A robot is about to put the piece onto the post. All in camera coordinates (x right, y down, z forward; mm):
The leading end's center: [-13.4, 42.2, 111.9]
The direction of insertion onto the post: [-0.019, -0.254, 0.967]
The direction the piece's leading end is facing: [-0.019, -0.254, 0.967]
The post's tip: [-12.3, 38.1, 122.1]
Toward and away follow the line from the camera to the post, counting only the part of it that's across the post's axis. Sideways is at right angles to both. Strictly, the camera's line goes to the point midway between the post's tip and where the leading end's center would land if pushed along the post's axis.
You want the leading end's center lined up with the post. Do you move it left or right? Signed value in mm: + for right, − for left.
+1
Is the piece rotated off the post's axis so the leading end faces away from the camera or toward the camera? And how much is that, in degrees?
0.0°
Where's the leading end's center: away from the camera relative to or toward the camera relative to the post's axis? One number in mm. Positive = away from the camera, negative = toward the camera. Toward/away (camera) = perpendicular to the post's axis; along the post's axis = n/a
+2
